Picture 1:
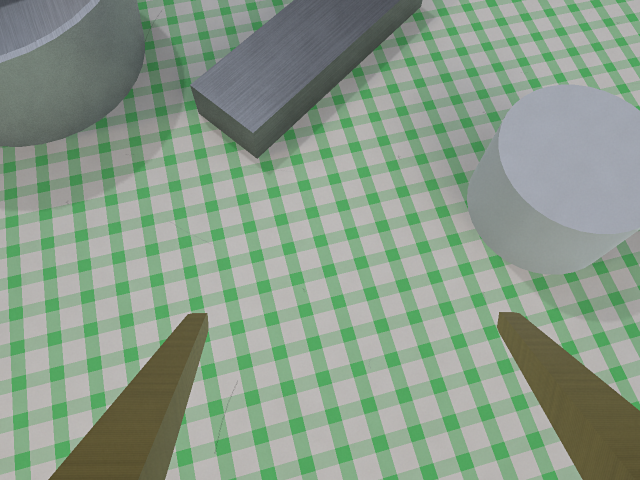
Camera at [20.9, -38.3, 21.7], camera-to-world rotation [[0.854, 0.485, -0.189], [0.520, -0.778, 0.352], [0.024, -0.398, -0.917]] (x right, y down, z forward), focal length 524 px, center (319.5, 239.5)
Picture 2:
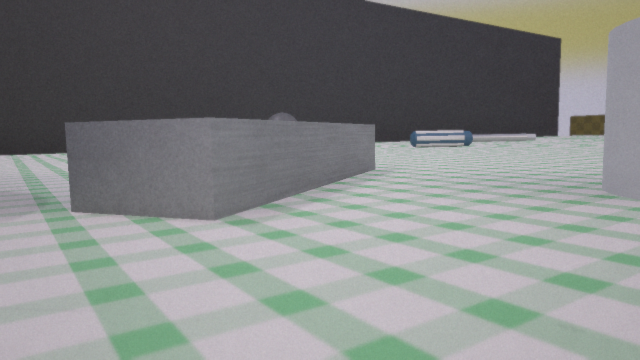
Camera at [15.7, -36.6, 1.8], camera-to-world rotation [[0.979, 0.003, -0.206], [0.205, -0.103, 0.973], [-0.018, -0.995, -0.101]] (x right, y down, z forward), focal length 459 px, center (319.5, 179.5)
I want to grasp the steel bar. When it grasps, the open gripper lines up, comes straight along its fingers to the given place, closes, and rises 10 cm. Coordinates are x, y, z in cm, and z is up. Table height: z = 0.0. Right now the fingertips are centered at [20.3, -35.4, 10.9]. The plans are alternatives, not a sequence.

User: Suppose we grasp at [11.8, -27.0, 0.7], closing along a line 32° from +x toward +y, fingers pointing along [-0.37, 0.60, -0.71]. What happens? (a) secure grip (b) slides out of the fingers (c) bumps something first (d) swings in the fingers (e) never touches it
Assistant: b

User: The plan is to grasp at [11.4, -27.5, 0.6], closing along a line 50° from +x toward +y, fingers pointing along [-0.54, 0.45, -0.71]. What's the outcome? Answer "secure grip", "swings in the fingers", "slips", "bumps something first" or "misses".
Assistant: slips

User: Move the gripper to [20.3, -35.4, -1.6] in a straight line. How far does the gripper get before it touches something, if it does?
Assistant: About 10.9 cm

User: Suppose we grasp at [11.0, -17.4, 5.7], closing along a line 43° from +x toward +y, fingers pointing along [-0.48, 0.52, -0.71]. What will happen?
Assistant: The fingers miss it, and close on air.

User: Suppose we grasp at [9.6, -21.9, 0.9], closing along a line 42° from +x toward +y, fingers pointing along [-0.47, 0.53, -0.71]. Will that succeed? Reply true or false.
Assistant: false

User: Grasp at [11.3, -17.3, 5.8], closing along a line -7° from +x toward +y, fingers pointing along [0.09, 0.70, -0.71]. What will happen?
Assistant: The fingers miss it, and close on air.

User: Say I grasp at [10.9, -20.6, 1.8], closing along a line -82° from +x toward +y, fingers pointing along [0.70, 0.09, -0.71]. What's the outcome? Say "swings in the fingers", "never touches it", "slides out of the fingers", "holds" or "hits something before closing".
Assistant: hits something before closing
